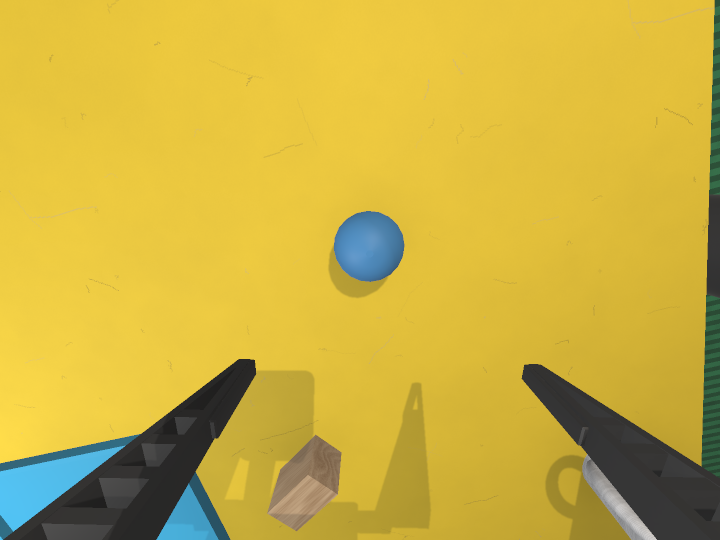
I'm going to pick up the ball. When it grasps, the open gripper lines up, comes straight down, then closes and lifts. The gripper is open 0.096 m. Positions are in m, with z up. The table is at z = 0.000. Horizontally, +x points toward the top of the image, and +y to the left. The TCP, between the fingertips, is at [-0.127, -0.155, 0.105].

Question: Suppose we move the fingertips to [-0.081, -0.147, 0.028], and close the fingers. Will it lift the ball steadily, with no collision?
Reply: No.
